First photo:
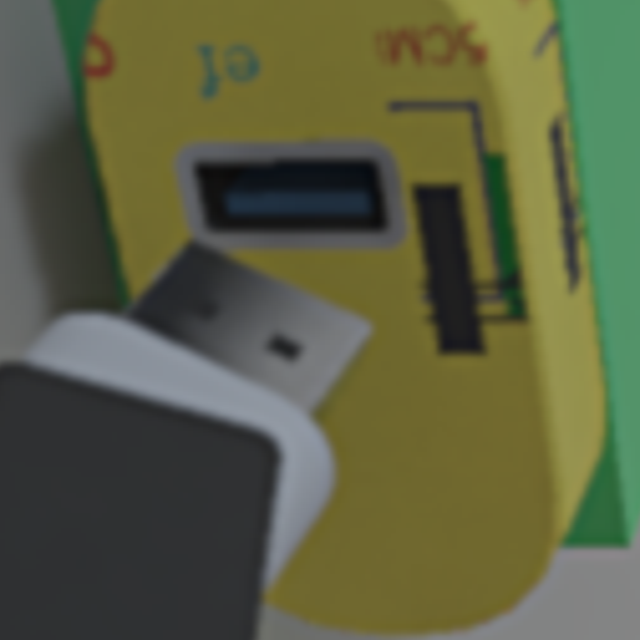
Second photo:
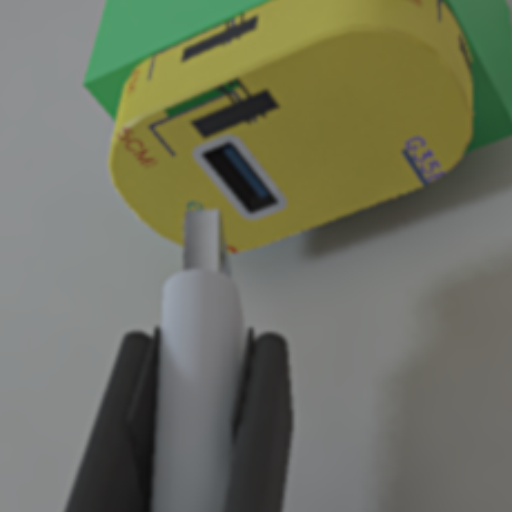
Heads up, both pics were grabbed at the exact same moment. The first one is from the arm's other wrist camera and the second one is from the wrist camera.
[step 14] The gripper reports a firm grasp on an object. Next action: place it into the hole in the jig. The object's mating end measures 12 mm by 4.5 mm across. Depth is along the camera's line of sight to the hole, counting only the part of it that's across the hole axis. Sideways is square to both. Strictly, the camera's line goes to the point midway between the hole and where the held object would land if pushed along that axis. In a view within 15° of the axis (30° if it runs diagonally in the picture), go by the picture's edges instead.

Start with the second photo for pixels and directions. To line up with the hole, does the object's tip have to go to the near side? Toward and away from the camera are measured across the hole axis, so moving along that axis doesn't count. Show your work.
The second photo: tip at (208, 241), hole at (240, 178)
The first photo: tip at (272, 307), hole at (291, 195)
Let g be the gap along the axis, d the offset away from the second photo's camera, and s the offset to the right in the second photo
s ≈ -3.0 mm
In the second photo it looks 8.6 mm out along the axis: 0.67 g + 0.74 d + 0.01 s = 8.6
In the first photo it looks 2.9 mm across the axis (right is positive): -1.0 d + 0.03 s = 2.9
Solving: g = 16.2 mm, d = -3.0 mm
So: No

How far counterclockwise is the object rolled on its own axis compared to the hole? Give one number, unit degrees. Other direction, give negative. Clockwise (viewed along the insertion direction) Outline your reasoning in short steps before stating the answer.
Across its tip, its midline runs from (191, 242) to (226, 240)
Matched to the hole, that would run from (194, 247) to (223, 235)
So it's rolled about 27° clockwise
So: -27

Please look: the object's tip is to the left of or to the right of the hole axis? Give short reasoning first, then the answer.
Tip at (208, 241), hole at (240, 178)
Gap along the axis ≈ 16.2 mm
Pushed straight in, it lands at (221, 158)
Its miss has a component of 21.9 px left
Scale that way ≈ 7.28 px/mm
Offset = 21.9 / 7.28 = 3.0 mm
So: Left

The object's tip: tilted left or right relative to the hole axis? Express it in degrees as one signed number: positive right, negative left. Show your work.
Tip at (208, 241)
30 mm back along its center line: (204, 434)
If it were straight, that would be at (179, 425)
The difference has a component of 25.3 px right
At about 8.8 px/mm, that's 25.3 / 8.8 = 2.9 mm
Its tail end leans asin(2.9 / 30) = 6° that way, so its tip points left
So: -6

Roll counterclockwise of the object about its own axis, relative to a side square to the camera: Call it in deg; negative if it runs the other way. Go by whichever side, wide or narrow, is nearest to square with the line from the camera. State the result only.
9

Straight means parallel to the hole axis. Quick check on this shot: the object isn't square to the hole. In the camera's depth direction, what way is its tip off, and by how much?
Toward the camera, 2°

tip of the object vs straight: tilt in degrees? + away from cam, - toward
-2°

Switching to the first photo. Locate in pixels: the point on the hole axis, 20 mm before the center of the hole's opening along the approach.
(185, 343)

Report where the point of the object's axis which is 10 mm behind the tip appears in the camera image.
(202, 397)

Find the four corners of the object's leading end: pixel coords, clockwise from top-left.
(189, 233), (374, 322), (354, 380), (173, 292)

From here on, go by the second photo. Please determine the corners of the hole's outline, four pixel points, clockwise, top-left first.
(199, 153), (231, 140), (280, 202), (249, 214)

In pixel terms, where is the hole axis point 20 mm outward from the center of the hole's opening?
(226, 281)

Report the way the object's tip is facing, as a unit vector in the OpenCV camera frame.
[-0.08, -0.83, 0.55]

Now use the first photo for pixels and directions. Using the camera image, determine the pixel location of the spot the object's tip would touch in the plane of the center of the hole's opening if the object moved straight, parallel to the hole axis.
(352, 189)

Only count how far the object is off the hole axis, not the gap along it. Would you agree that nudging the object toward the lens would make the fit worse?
Yes
